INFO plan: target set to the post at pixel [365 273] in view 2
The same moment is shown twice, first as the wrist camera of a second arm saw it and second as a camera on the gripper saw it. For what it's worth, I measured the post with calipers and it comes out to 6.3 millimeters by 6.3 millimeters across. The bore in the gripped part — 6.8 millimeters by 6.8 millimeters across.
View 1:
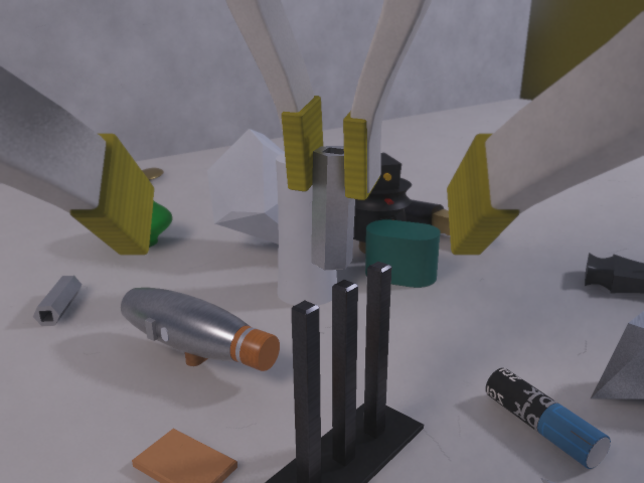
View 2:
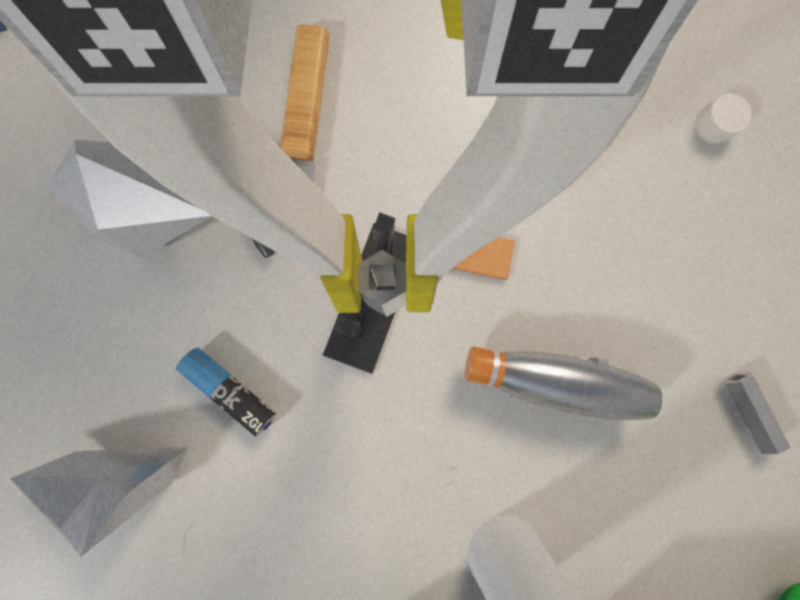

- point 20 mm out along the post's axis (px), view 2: (362, 262)

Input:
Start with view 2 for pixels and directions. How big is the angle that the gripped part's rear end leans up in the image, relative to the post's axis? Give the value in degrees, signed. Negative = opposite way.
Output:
1

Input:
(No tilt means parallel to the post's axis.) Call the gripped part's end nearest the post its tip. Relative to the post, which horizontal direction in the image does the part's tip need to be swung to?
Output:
Left

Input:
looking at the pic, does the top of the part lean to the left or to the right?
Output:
left
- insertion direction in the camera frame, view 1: [0.01, 0.93, 0.38]
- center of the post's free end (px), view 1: (345, 283)
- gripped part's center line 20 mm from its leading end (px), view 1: (333, 206)
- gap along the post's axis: 3 mm
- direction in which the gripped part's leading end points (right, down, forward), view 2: [0.00, 0.11, 0.99]
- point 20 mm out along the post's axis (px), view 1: (345, 226)
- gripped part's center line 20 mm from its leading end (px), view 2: (384, 287)

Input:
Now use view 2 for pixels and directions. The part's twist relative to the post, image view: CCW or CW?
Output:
CCW

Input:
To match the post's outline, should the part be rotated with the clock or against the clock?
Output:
with
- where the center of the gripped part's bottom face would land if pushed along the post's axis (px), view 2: (386, 296)
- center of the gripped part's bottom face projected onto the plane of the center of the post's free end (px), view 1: (331, 270)
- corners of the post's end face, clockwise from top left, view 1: (333, 284), (343, 278), (356, 283), (346, 288)
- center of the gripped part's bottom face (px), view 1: (331, 262)

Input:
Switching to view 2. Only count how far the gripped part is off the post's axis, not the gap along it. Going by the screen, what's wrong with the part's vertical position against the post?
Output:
It's low

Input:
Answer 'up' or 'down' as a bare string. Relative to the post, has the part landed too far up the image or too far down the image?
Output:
down
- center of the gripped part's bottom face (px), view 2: (386, 295)
